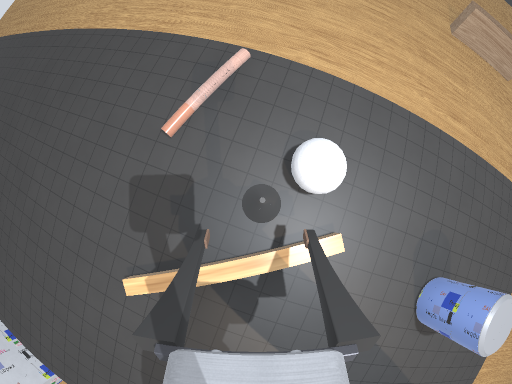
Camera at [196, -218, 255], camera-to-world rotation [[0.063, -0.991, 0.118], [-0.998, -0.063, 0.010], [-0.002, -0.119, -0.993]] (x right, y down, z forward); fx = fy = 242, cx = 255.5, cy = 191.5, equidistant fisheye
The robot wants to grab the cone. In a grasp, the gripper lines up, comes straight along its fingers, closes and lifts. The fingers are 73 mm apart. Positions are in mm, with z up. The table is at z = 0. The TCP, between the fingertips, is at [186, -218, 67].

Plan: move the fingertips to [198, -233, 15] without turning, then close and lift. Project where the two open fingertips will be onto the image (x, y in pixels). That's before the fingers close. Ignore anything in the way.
[234, 219] and [307, 219]

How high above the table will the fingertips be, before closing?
15 mm

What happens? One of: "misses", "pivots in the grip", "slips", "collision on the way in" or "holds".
misses

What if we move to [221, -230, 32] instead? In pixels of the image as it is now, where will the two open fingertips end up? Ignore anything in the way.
[232, 194] and [310, 194]

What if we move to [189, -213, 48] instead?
[208, 228] and [293, 228]
